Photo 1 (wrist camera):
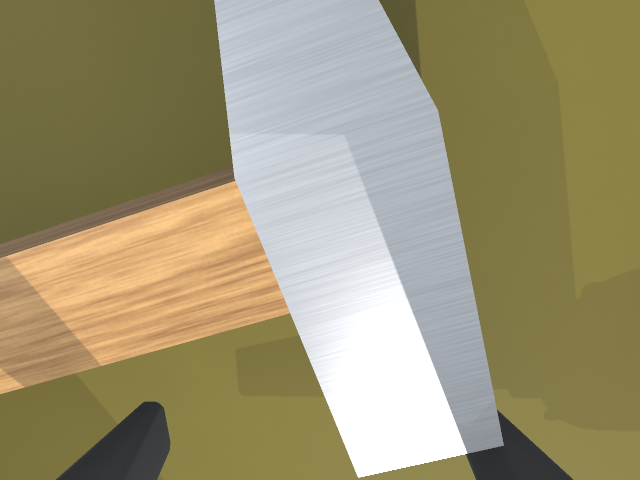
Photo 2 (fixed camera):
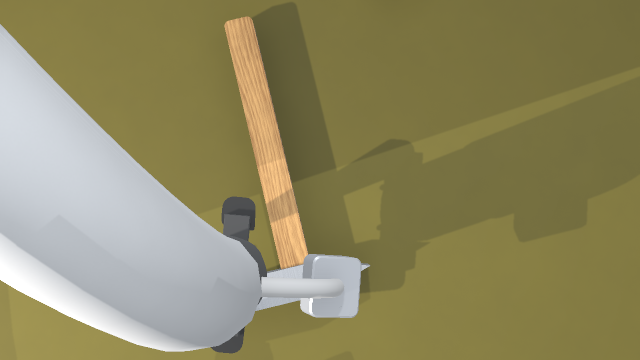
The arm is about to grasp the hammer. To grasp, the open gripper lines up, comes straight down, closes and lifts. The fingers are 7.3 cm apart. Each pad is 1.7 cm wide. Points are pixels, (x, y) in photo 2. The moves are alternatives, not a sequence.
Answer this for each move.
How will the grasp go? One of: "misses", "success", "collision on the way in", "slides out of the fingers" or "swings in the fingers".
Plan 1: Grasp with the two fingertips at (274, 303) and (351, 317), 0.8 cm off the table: collision on the way in
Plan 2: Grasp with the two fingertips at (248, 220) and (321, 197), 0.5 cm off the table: swings in the fingers
